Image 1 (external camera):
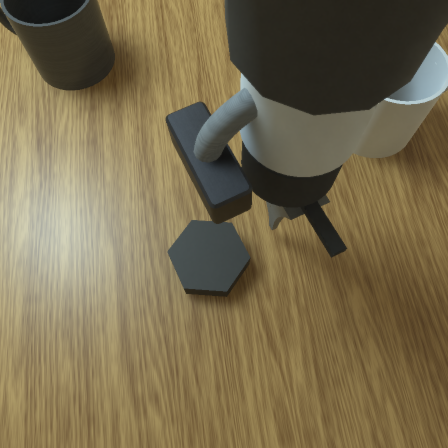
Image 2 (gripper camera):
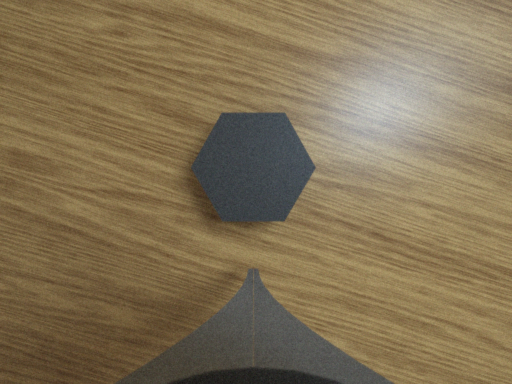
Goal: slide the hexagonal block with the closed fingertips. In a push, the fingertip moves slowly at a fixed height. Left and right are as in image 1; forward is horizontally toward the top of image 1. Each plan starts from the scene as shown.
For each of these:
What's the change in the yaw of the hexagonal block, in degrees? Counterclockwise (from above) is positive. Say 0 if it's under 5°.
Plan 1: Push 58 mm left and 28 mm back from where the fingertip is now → 0
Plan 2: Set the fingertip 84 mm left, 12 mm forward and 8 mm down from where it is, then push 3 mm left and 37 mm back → 14
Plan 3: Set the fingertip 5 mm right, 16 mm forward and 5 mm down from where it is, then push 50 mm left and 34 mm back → 0
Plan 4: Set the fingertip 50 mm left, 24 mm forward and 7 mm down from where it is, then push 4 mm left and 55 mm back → 0
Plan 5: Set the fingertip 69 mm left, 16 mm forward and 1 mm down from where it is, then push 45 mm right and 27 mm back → -21
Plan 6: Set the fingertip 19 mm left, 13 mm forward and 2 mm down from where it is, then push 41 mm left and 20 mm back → 25
